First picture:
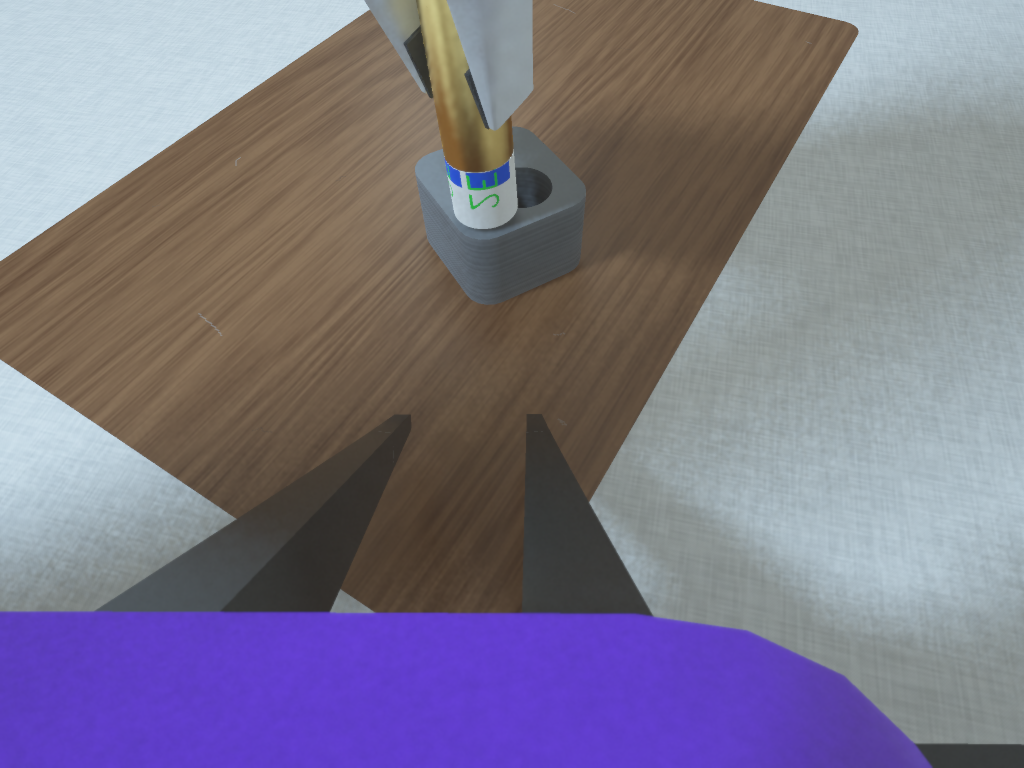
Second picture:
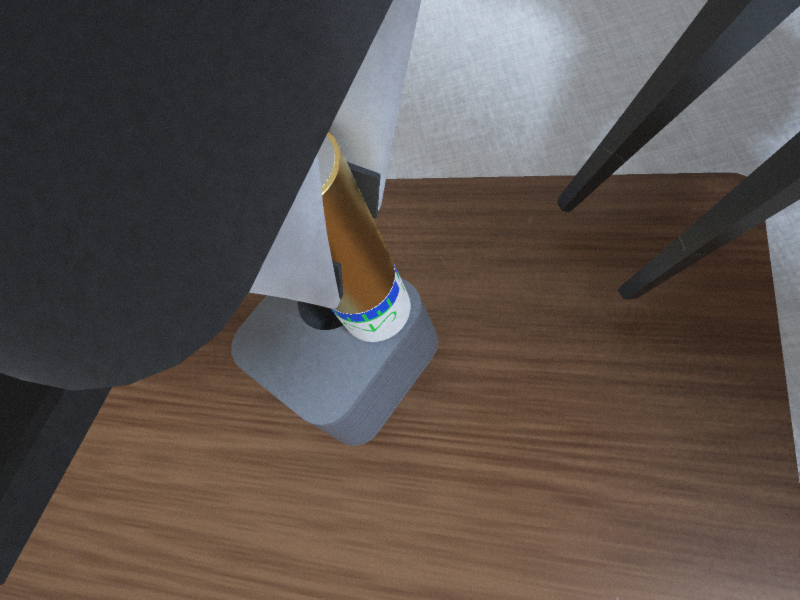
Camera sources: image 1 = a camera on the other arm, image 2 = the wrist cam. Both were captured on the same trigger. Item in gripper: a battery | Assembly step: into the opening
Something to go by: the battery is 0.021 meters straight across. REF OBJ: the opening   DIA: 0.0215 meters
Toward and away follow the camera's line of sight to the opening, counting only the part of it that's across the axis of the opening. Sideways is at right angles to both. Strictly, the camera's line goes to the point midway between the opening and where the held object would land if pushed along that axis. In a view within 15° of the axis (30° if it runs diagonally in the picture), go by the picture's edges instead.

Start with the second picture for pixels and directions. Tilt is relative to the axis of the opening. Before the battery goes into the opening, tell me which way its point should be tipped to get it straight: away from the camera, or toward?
Toward

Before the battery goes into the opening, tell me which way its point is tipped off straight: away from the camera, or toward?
Away

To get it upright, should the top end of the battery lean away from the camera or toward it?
away

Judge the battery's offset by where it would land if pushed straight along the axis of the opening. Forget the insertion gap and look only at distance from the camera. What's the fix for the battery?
Move it away from the camera.

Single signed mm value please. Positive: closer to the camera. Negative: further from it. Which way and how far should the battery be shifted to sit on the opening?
-14

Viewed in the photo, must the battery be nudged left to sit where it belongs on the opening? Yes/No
Yes
